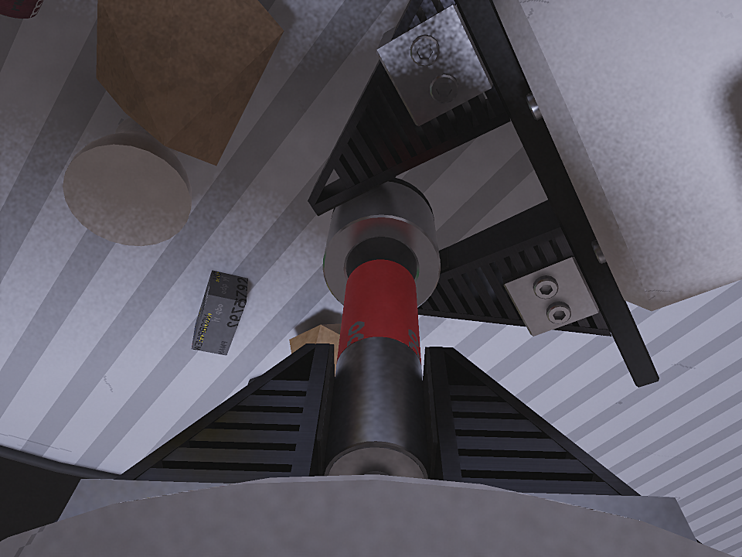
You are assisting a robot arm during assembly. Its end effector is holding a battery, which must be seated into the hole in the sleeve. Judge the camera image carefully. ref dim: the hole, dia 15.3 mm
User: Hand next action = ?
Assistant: It's lined up and straight, so push it straight in.
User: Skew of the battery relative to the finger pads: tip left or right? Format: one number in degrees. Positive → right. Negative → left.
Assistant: 0.0
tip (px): (380, 289)
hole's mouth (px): (381, 269)
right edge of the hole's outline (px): (417, 270)
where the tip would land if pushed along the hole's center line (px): (381, 269)
